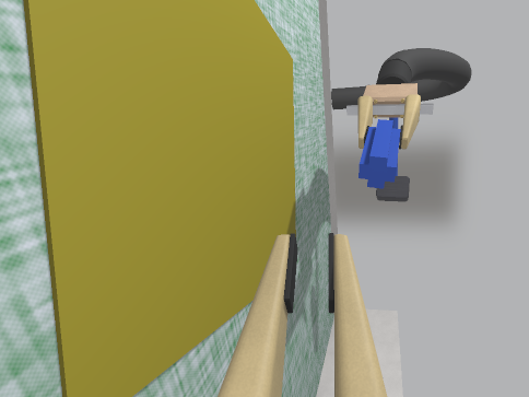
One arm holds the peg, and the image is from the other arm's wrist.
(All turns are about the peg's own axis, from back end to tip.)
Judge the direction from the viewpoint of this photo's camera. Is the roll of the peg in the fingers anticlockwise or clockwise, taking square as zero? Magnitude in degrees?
clockwise, 5 deg
